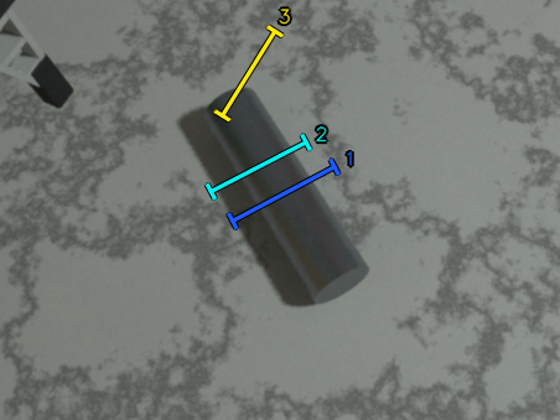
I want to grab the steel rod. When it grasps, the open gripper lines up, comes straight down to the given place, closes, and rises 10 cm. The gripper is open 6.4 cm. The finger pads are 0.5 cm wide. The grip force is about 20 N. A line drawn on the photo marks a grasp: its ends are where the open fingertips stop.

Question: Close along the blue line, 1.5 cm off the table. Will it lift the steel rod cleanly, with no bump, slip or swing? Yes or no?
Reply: Yes
